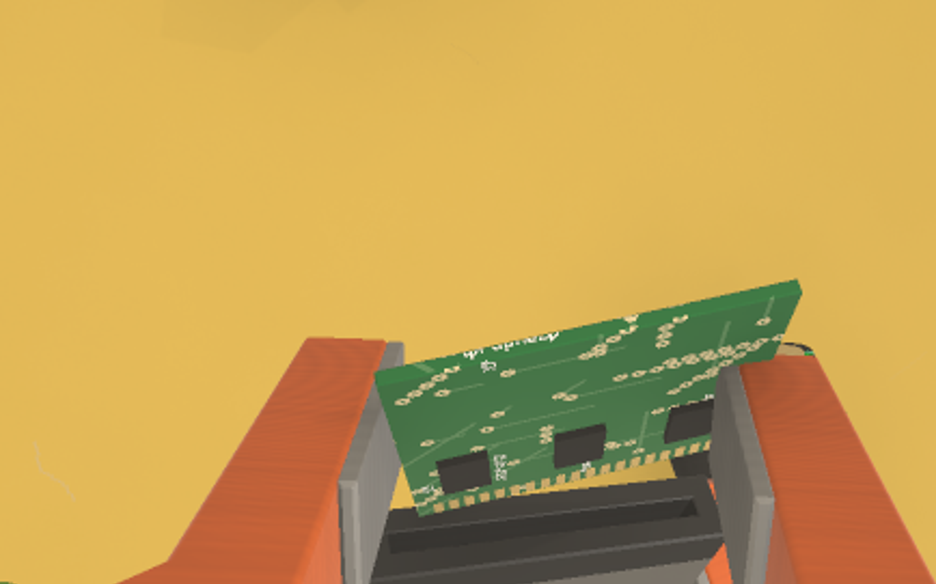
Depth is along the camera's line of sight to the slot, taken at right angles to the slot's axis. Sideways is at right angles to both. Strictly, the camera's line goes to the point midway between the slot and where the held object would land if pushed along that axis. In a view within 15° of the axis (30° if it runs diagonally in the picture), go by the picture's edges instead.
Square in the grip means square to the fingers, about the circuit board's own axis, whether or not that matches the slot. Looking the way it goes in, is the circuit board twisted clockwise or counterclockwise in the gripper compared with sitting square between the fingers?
It's twisted counterclockwise in the gripper.

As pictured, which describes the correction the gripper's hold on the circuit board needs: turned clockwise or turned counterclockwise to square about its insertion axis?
It needs to be turned clockwise.

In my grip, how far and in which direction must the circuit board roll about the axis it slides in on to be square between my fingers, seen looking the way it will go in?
16° clockwise

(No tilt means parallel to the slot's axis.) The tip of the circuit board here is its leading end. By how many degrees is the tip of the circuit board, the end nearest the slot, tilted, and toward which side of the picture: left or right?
7° to the right

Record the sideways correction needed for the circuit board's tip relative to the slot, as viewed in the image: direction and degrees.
Left, 7°

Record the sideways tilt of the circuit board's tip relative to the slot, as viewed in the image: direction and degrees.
Right, 7°

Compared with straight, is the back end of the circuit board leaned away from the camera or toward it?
Toward the camera

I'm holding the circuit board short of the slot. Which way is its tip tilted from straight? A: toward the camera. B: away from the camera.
B

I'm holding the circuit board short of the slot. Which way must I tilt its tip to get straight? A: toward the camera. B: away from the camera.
A

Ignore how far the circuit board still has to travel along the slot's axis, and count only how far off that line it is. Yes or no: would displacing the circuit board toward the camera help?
Yes
